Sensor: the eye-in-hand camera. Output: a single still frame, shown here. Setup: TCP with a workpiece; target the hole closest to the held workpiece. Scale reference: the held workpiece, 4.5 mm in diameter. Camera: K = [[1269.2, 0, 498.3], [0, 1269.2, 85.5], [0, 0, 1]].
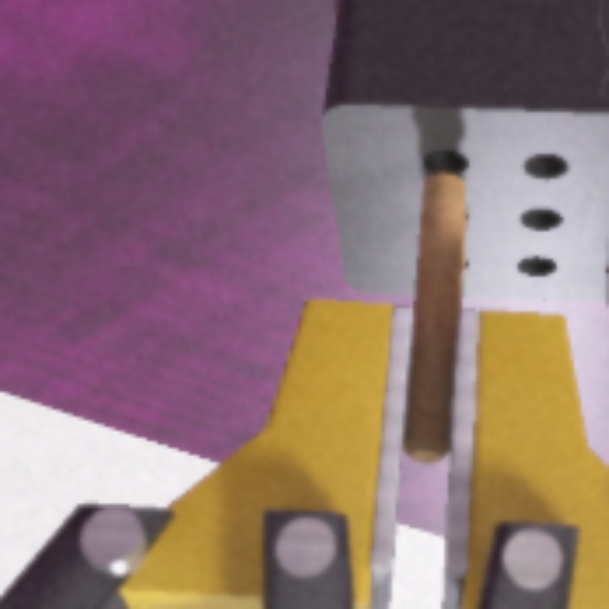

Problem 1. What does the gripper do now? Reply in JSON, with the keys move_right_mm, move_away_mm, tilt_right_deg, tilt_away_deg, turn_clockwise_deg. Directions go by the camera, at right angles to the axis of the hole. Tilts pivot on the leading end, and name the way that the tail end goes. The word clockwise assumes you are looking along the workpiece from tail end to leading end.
{"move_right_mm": 0.0, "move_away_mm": -0.1, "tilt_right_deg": 0, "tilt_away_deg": 0, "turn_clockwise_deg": 0}
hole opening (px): [446, 162]
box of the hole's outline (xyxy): [423, 149, 468, 175]
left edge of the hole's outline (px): [423, 161]
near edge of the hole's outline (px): [446, 149]
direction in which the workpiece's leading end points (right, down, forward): [0.03, -0.79, 0.61]
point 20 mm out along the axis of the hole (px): [434, 334]
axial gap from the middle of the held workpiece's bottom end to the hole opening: 2.0 mm
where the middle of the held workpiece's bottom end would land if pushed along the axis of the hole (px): [445, 163]
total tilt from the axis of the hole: 0 deg
